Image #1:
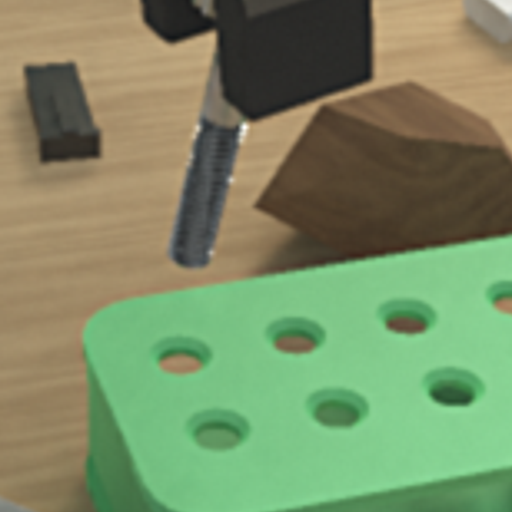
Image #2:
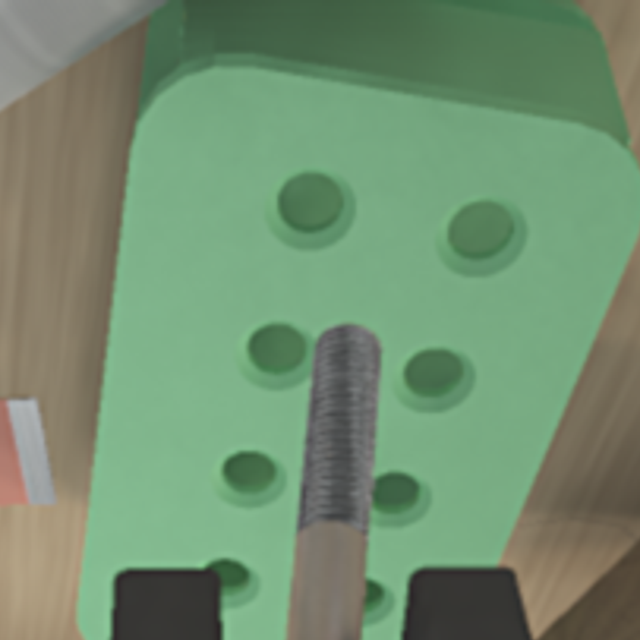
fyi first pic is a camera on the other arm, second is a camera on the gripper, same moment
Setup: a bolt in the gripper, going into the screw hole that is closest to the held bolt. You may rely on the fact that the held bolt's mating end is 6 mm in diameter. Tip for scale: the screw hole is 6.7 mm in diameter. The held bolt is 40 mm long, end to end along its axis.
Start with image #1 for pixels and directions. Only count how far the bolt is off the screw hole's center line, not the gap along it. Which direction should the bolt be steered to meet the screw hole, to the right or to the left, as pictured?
It should be steered to the right.
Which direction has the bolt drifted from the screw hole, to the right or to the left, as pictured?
It has drifted to the left.
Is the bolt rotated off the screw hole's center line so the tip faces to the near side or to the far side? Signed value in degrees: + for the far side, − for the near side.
-1
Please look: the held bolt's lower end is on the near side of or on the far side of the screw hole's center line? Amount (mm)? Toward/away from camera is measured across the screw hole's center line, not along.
far side, 1 mm
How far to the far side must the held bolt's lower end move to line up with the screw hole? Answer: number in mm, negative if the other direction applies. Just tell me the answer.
-1
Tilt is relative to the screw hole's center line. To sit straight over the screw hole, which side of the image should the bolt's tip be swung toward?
Right
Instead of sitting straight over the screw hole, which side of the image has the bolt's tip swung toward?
Left
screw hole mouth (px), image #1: [217, 429]
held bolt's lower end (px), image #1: [188, 257]
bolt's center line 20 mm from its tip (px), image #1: [221, 123]
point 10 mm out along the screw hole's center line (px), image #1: [220, 372]
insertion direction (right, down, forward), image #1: [-0.01, 0.71, 0.70]
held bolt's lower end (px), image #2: [348, 347]
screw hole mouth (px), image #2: [310, 209]
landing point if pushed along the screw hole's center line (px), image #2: [341, 173]
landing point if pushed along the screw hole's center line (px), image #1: [183, 424]
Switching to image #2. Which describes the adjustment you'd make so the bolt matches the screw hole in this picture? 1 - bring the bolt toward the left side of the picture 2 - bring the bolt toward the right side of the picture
1
